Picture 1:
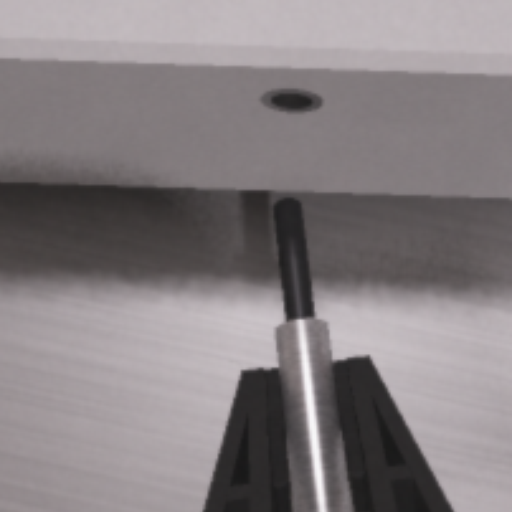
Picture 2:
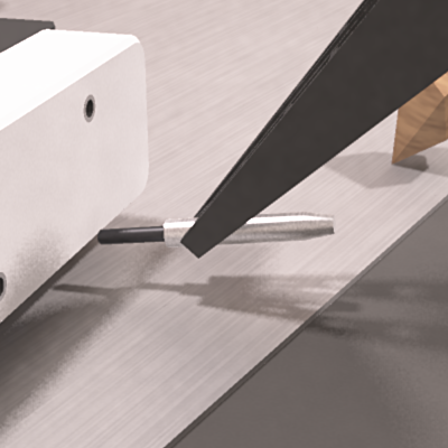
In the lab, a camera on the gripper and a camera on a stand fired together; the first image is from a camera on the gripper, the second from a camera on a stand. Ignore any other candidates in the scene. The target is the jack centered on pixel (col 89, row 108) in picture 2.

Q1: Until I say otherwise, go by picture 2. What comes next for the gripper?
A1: Tilt the gripped connector's back end 10° toward the bottom of the picture and 5° to the near side, pivoting on its tip. Move the gripped connector 31.5 mm toward the top of the picture and 11.0 mm to the near side. Then push it straight in.
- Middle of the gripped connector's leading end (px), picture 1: (286, 201)
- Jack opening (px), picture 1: (291, 100)
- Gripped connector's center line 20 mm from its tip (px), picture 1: (303, 341)
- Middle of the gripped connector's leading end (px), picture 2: (99, 237)
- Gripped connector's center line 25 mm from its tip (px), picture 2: (194, 232)
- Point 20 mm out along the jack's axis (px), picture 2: (165, 115)
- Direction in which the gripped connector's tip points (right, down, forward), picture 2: [-0.96, 0.05, 0.29]
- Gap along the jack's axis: 1.6 mm
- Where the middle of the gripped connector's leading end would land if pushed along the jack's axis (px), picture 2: (93, 236)
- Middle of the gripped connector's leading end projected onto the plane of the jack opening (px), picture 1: (287, 190)
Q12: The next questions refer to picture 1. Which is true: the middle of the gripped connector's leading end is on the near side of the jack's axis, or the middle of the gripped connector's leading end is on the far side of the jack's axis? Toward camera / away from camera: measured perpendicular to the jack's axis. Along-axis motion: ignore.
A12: Far side
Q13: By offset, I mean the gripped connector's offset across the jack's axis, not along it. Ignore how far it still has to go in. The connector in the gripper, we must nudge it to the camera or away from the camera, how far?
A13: To the camera, 33.4 mm.
